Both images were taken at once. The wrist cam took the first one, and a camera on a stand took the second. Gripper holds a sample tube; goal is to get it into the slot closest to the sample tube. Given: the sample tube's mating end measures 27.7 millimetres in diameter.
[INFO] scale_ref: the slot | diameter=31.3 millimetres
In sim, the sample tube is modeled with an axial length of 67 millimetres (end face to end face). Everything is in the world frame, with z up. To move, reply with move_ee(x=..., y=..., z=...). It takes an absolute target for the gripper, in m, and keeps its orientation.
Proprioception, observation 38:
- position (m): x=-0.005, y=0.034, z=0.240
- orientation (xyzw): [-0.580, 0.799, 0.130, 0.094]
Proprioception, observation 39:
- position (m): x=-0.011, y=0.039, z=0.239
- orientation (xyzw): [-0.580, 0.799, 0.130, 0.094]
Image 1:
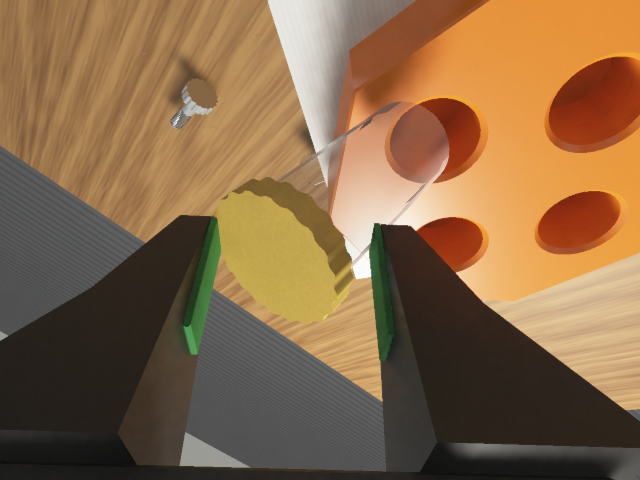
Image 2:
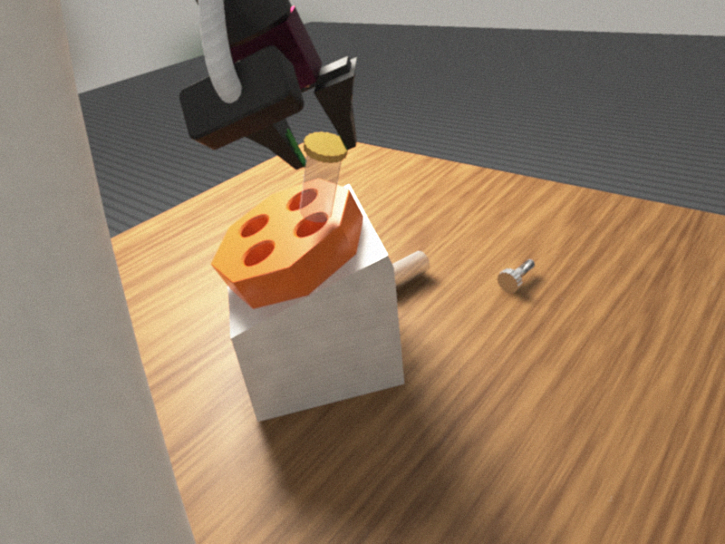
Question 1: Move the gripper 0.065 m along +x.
move_ee(x=0.054, y=0.039, z=0.239)
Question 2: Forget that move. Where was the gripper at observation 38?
x=-0.005, y=0.034, z=0.240
